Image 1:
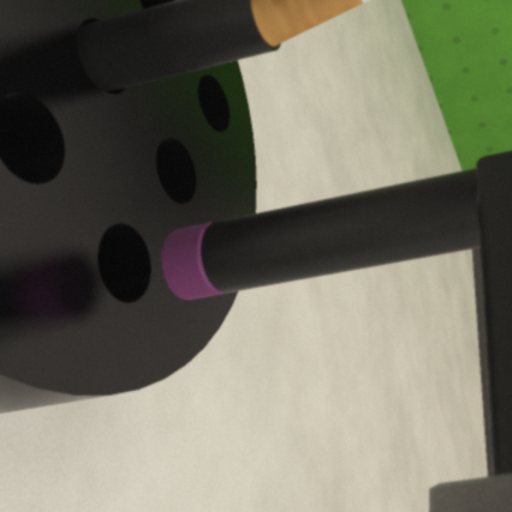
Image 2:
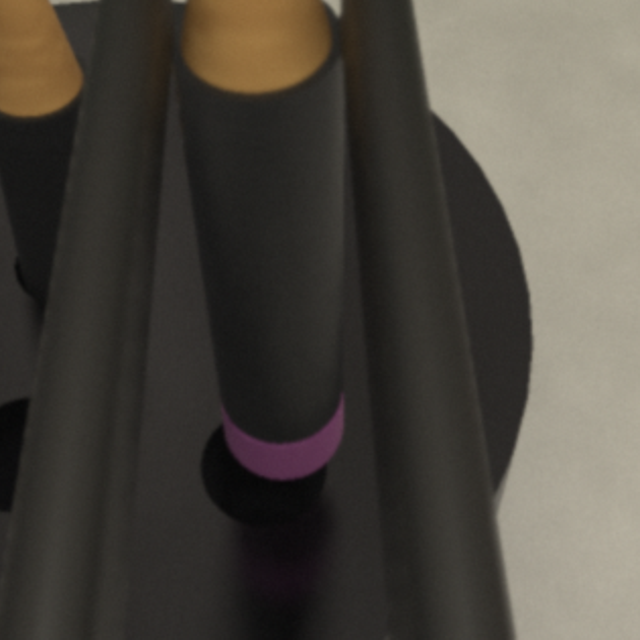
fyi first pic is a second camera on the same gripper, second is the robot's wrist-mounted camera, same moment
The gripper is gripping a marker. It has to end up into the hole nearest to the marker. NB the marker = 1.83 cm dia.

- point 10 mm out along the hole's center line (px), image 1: (161, 255)
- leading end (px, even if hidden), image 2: (283, 424)
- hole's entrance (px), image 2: (263, 464)
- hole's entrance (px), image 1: (125, 262)
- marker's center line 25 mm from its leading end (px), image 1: (270, 247)
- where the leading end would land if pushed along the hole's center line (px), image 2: (283, 472)
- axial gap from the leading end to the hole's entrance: 14.5 mm
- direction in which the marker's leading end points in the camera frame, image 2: [0.05, 0.72, 0.69]
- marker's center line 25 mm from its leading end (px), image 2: (277, 336)
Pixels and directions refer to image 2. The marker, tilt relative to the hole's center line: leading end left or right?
right
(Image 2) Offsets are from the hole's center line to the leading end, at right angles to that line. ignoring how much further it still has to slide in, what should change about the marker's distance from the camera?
make it farther
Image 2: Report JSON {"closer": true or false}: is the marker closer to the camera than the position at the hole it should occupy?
{"closer": true}
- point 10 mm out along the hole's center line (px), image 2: (263, 432)
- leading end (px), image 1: (182, 264)
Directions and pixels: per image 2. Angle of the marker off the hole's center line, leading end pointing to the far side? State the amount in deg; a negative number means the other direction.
3
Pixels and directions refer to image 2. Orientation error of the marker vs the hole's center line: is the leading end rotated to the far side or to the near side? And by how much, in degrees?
3° to the far side
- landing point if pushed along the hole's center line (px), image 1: (131, 274)
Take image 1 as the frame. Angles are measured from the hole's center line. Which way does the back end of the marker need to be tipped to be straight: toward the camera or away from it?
The back end needs to be tipped away from the camera.
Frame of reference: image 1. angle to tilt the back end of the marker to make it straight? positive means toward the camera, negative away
-3°
